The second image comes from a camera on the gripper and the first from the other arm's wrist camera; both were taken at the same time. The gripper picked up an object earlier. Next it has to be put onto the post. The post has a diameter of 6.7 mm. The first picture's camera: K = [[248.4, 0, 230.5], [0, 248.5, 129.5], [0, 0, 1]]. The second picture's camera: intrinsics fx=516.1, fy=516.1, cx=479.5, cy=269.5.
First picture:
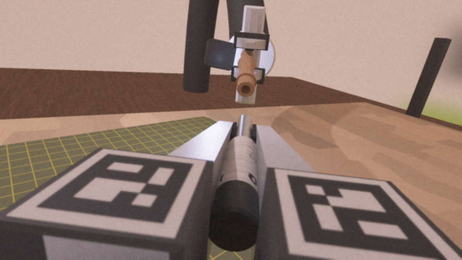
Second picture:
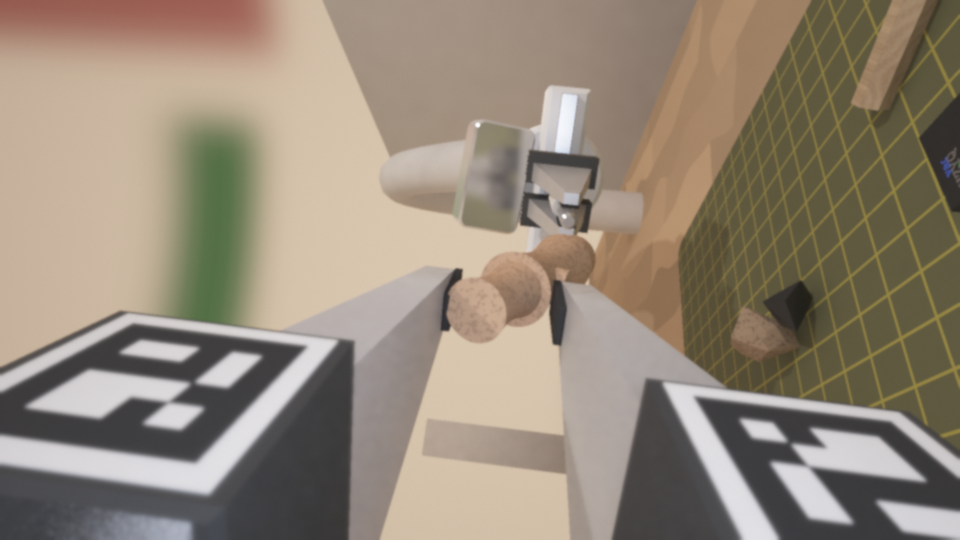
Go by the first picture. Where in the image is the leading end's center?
(245, 89)

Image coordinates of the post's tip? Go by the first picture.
(245, 120)

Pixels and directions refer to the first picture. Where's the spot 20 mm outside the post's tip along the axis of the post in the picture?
(246, 110)

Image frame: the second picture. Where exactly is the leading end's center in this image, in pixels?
(572, 258)

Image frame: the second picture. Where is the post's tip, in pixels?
(568, 221)

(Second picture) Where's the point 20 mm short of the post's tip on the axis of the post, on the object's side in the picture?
(573, 232)

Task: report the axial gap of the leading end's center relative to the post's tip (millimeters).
65

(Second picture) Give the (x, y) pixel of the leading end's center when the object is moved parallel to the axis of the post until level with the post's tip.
(558, 215)

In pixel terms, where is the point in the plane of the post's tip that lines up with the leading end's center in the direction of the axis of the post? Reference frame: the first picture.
(241, 111)

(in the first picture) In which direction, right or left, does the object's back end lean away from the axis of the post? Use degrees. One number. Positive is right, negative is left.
-3

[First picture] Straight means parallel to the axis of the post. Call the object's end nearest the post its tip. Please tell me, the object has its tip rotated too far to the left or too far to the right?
Too far to the right.

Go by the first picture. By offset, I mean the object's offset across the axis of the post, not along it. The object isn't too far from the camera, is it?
No, it isn't.

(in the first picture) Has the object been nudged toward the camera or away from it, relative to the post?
Toward it

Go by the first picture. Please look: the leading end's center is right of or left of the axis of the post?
Left

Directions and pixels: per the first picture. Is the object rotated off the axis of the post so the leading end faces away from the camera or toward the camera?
Away

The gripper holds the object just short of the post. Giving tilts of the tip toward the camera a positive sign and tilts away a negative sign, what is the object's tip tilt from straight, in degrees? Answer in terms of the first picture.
-22°

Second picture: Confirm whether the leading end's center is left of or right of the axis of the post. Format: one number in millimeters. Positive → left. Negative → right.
4
